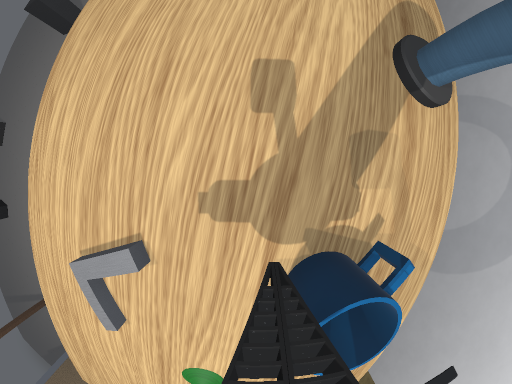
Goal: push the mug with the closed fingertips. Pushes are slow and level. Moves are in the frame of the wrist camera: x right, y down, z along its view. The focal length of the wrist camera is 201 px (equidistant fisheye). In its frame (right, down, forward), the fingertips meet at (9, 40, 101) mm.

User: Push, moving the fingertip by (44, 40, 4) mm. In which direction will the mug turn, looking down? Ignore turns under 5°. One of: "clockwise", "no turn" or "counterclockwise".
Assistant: no turn

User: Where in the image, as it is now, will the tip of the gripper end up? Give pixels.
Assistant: (337, 316)

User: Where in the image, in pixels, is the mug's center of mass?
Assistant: (338, 302)

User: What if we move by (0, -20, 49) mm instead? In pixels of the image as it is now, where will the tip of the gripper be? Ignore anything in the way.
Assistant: (268, 219)

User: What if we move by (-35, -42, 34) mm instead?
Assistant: (218, 190)

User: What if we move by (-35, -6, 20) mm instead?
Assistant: (214, 246)

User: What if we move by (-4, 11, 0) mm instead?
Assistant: (266, 286)
